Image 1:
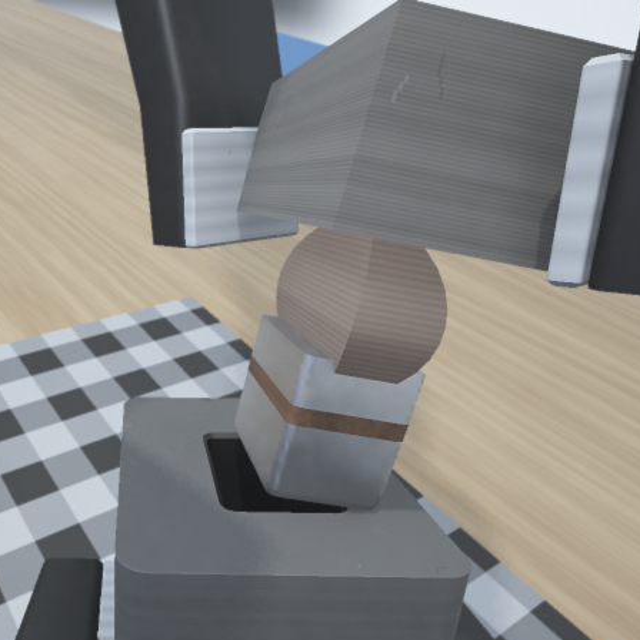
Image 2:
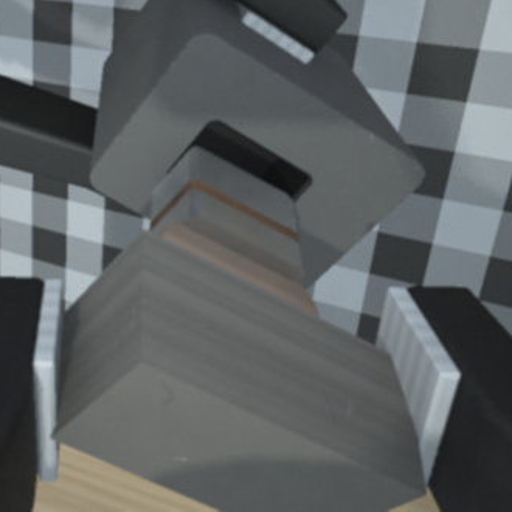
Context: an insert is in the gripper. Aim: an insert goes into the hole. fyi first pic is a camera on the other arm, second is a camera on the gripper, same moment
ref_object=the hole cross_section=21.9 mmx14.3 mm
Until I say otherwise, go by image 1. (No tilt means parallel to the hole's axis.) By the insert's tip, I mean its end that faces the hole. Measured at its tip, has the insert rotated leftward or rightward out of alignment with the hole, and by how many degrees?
Leftward, 9°
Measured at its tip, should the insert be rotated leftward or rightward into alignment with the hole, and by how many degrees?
Rightward, 9°
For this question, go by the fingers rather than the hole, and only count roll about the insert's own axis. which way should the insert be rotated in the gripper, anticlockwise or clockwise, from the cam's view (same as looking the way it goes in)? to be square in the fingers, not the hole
anticlockwise
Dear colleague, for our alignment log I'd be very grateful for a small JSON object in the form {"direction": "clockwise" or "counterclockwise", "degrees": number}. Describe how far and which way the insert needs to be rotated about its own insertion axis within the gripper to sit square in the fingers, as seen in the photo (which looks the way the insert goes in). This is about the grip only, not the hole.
{"direction": "counterclockwise", "degrees": 29}
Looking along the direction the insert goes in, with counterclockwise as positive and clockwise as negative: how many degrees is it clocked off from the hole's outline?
2°
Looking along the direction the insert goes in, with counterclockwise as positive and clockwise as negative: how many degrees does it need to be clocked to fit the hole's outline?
-2°
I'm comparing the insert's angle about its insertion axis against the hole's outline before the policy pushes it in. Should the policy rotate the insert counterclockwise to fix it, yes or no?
No.
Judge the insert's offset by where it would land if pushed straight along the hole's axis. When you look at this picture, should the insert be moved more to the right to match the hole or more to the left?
left
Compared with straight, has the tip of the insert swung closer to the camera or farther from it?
closer
